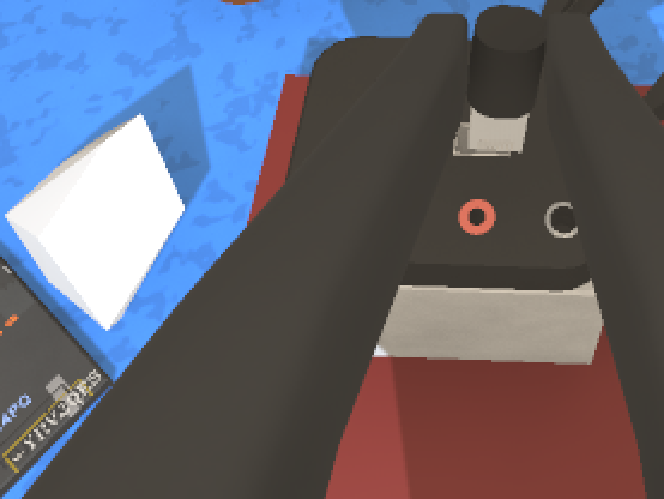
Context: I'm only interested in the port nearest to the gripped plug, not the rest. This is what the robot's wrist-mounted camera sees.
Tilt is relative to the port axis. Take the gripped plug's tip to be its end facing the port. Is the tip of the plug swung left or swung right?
It's swung left.

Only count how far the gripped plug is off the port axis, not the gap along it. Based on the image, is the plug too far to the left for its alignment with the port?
No

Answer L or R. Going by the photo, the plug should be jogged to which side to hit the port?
L

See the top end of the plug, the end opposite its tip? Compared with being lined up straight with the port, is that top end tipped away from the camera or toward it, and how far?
Away from the camera, 9 degrees.

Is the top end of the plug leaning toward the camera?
No

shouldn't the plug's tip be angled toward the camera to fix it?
no

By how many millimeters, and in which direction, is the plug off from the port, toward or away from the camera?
4.6 mm toward the camera

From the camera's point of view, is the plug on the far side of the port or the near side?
The near side
